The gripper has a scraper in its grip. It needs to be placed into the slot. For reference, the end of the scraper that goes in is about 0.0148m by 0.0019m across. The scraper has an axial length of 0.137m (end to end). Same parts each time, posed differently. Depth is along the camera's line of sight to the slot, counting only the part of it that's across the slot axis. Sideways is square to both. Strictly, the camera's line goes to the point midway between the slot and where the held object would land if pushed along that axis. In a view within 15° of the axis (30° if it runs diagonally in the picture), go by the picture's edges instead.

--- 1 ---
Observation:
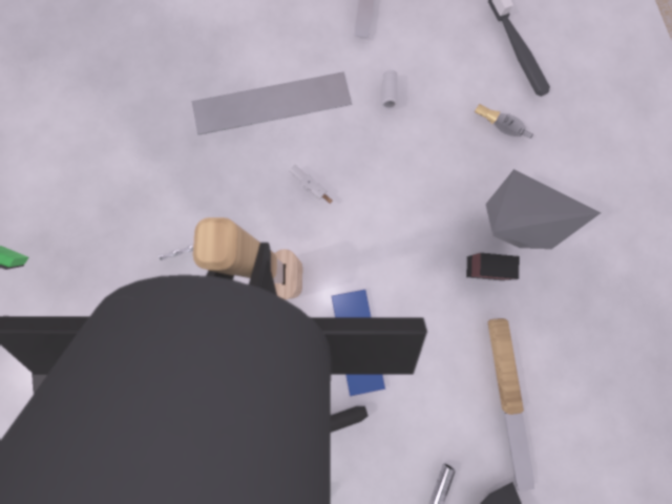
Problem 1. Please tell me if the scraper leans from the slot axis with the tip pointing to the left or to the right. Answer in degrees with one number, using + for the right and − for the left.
0.0
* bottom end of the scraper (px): (282, 273)

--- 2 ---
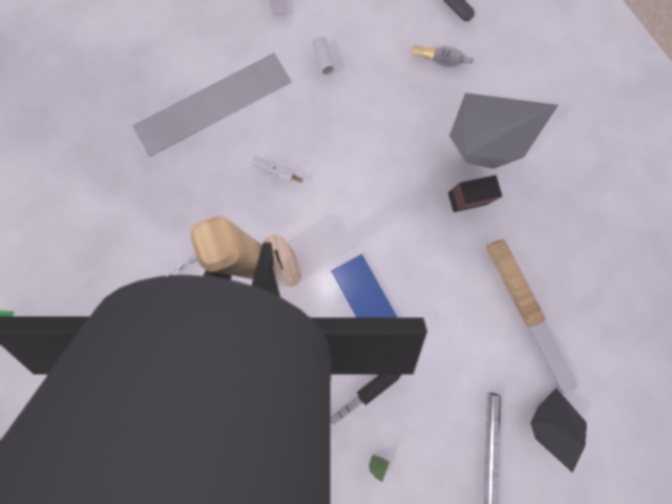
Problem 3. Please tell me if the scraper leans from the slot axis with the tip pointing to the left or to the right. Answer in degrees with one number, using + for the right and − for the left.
0.0
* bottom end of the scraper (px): (282, 273)

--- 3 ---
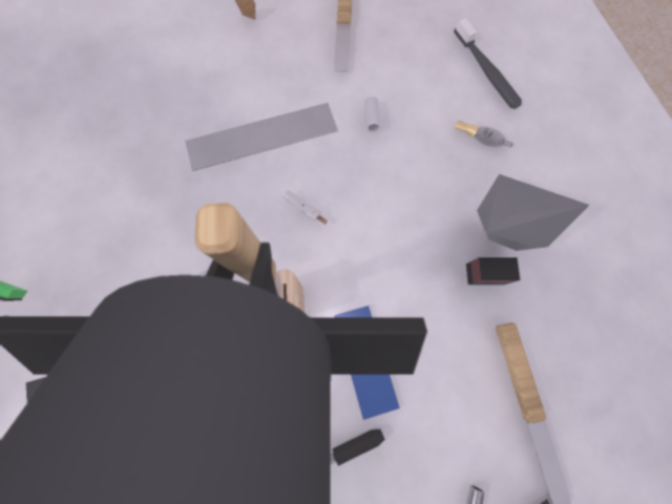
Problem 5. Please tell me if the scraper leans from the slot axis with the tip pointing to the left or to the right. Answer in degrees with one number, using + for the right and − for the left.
-1.0
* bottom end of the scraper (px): (280, 288)

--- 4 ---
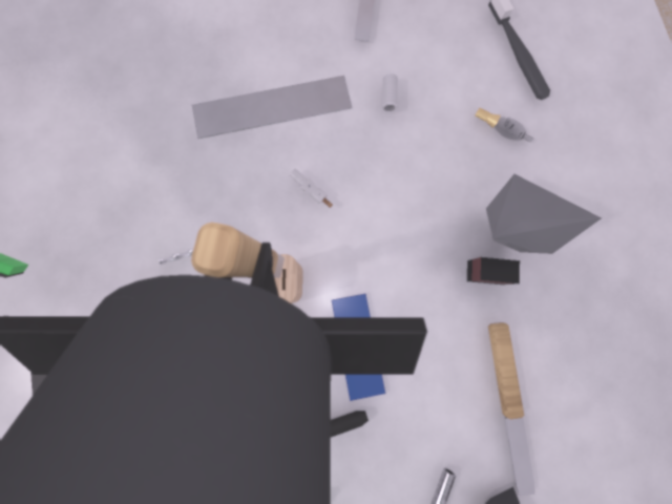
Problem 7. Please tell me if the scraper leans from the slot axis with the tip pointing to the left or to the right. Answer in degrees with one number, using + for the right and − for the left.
-0.2
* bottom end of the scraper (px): (282, 267)

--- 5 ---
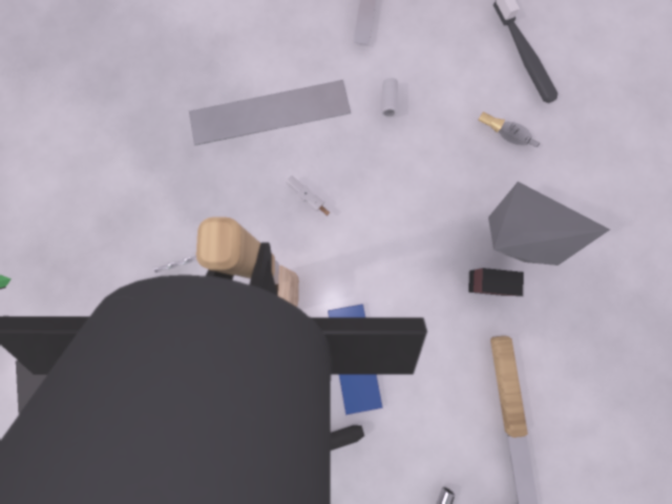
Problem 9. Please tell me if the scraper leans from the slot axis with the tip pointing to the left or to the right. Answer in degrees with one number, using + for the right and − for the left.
-3.2
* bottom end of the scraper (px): (278, 273)

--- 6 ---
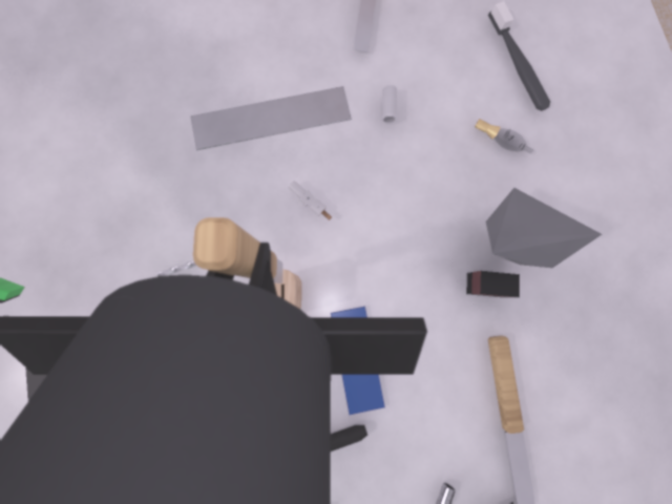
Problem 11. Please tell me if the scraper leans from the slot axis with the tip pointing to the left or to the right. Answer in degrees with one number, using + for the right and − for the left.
0.0
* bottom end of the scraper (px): (282, 273)

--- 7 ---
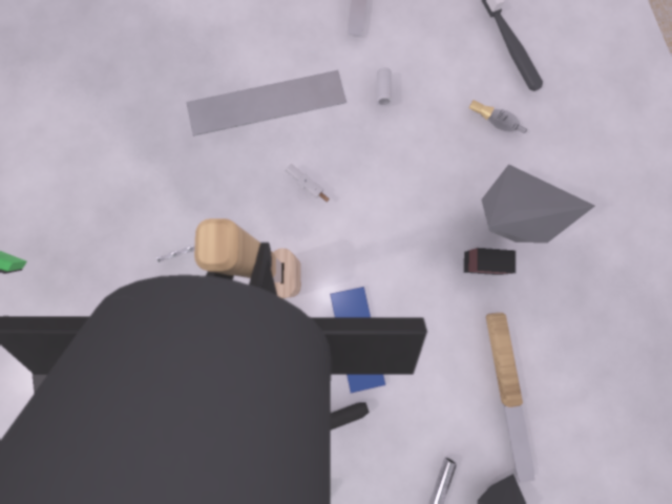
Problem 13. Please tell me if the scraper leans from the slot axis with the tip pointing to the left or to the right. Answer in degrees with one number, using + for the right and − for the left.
-0.4
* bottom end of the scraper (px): (280, 272)

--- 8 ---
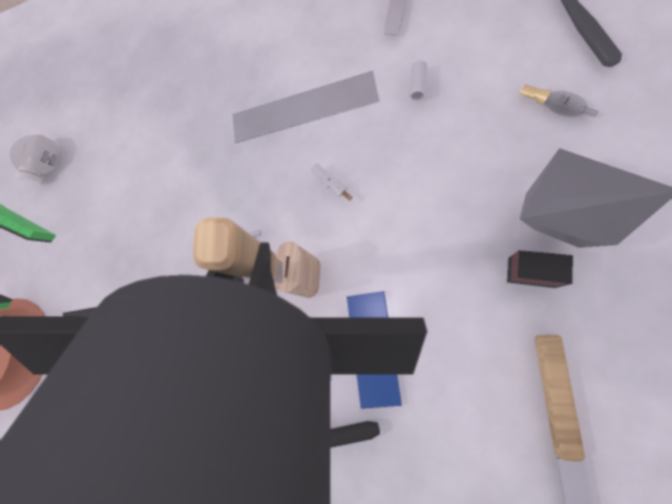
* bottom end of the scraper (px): (282, 273)
